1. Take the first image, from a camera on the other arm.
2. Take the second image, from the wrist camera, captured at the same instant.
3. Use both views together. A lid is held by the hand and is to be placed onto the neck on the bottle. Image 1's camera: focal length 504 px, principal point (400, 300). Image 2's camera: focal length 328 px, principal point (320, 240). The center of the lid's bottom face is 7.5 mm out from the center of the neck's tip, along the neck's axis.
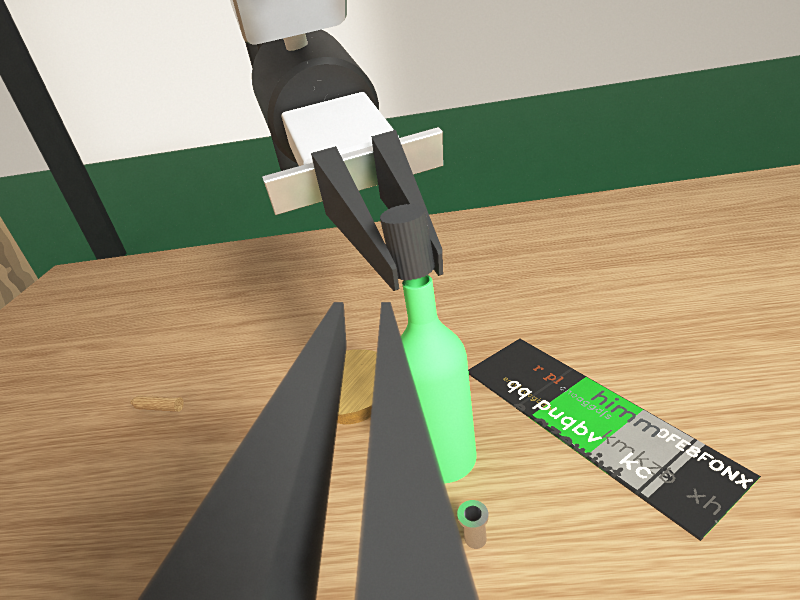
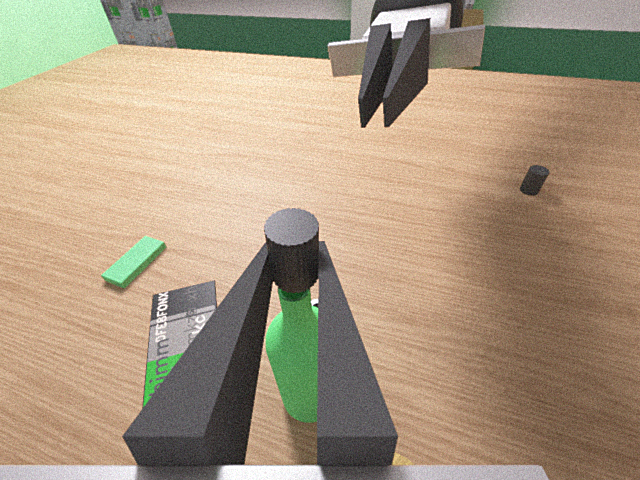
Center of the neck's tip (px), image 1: (417, 280)
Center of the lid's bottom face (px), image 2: (295, 273)
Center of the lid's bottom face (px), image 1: (413, 268)
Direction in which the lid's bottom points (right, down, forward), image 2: [0.00, 0.70, 0.71]
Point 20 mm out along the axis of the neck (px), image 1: (411, 241)
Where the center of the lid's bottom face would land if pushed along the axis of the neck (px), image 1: (415, 283)
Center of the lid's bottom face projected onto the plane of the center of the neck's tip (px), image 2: (297, 284)
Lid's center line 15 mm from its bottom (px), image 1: (407, 238)
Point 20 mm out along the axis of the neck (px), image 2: (288, 256)
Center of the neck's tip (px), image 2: (293, 287)
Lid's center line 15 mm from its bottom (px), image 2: (293, 248)
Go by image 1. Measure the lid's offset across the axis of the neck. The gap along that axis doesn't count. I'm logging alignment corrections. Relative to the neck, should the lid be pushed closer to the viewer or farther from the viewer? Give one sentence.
It should be pushed farther from the viewer.
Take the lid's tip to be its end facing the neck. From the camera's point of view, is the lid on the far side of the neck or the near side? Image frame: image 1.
The near side
